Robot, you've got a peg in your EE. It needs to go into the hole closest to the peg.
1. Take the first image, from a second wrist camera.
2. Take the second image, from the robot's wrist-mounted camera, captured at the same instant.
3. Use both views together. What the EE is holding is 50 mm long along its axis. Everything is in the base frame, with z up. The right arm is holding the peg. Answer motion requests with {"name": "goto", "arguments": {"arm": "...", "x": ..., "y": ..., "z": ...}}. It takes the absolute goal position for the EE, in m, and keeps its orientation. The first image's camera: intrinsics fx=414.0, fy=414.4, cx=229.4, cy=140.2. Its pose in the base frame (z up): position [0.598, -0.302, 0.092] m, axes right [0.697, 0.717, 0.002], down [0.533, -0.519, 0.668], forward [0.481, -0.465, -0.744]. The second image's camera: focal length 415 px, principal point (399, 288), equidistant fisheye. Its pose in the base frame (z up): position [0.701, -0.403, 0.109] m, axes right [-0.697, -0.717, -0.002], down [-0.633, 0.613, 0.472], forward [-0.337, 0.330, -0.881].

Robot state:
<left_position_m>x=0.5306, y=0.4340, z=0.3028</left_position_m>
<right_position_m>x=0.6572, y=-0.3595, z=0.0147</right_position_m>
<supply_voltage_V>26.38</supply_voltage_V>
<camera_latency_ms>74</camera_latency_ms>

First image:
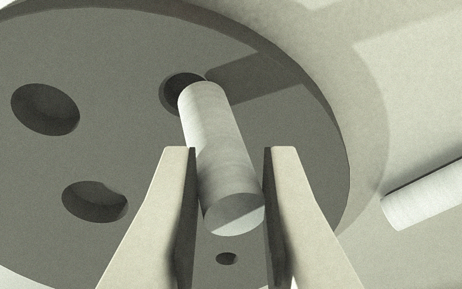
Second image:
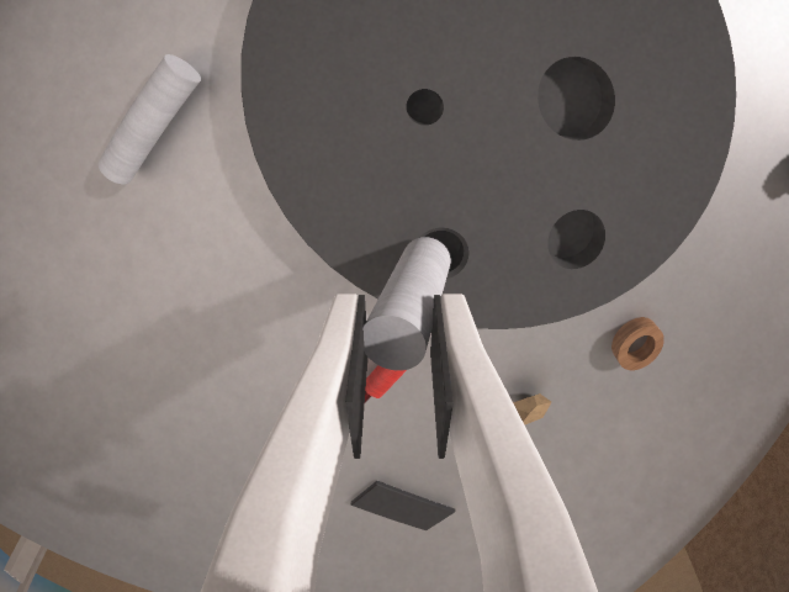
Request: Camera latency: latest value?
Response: 74 ms
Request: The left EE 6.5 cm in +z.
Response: {"name": "goto", "arguments": {"arm": "left", "x": 0.5306, "y": 0.4340, "z": 0.3678}}
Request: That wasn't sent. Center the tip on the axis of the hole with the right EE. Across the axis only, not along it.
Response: {"name": "goto", "arguments": {"arm": "right", "x": 0.6537, "y": -0.3635, "z": 0.0147}}
